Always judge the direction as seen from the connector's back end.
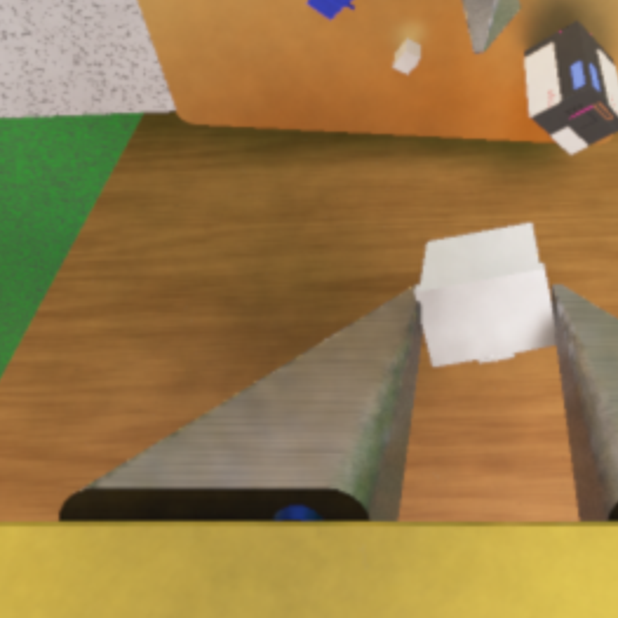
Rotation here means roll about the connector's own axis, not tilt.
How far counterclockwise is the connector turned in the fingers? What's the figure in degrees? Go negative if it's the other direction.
10.9
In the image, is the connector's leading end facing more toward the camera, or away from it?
away
